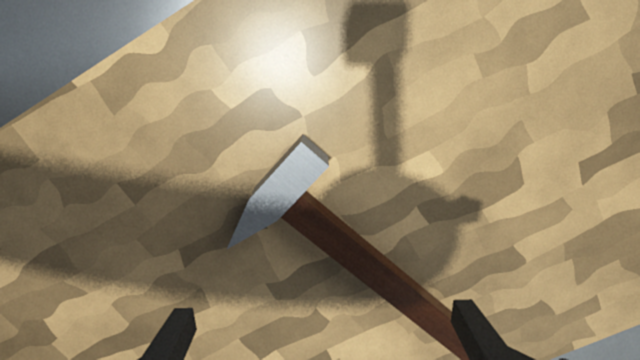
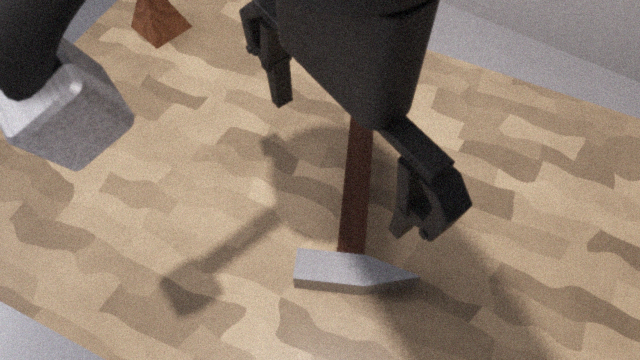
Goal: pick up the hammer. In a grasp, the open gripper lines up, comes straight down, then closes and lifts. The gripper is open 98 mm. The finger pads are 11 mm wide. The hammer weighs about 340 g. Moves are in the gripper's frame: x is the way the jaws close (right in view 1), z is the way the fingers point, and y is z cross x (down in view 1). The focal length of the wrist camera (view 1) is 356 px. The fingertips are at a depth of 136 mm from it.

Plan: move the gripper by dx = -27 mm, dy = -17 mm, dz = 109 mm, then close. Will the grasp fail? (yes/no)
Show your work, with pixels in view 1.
Open fingertips: (202, 180) and (352, 176)
Their height above the table: 15 mm
Way in: clear.
The fingers overlap it by 8 mm from their tips.
Width at the pads: 37 mm
Once gripped, the pads press on it about 10° from head-on.
Weight: about 340 g
Center of mass: (295, 201), 18 mm horizontally from the middle of where it's gripped
The pads can hold that.
Answer: no
